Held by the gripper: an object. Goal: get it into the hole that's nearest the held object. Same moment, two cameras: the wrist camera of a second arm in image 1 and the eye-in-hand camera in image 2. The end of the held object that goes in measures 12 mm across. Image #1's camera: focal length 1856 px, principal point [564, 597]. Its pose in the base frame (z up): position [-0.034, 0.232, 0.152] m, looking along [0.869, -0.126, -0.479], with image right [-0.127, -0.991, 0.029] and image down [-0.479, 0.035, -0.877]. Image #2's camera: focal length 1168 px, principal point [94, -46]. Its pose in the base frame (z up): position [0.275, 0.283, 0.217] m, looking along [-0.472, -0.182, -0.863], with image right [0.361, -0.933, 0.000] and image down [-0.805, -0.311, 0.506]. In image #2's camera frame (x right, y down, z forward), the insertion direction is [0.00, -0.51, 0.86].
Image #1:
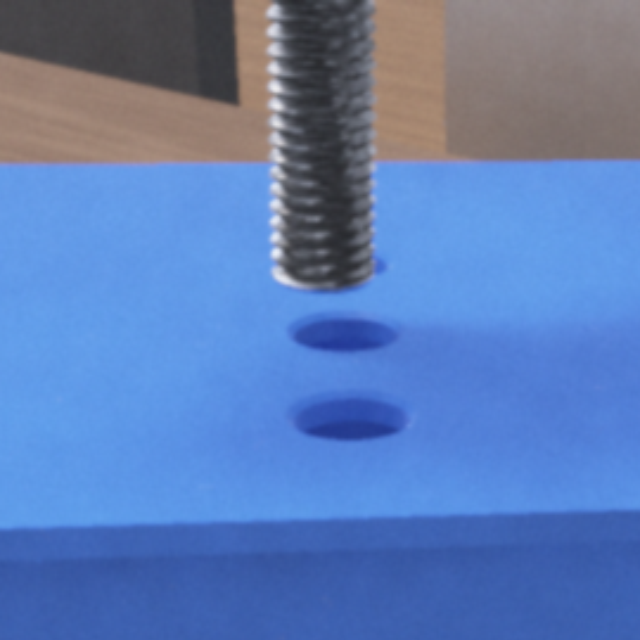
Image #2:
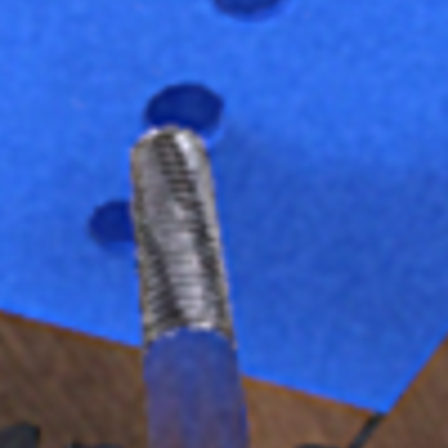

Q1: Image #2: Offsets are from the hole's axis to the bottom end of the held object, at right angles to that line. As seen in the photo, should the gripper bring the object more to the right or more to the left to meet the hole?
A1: It should bring it more to the right.

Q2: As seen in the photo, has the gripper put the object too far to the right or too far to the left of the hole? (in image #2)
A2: It has put it too far to the left.

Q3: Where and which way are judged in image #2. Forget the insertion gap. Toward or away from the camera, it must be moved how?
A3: Toward the camera

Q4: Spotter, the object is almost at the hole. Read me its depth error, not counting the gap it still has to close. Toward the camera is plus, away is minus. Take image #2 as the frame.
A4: -0.9 mm

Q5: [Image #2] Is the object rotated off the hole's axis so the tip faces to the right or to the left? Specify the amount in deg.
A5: left, 0.8°

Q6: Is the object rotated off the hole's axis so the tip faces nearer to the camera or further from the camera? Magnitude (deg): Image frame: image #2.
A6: nearer, 1.4°
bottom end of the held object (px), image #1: [323, 277]
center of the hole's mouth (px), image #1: [345, 330]
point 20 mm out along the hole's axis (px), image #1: [340, 162]
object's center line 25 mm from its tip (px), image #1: [321, 56]
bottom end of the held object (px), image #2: [168, 154]
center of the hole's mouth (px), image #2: [185, 117]
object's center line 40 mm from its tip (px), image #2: [192, 376]
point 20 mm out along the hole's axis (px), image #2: [195, 207]
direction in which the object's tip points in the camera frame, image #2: [-0.02, -0.53, 0.85]
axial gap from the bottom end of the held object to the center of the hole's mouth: 7.3 mm
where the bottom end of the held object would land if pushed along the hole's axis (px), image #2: [166, 124]
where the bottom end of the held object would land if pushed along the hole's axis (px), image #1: [325, 337]

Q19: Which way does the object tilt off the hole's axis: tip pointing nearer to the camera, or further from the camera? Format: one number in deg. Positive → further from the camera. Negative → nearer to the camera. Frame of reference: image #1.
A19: 0.8
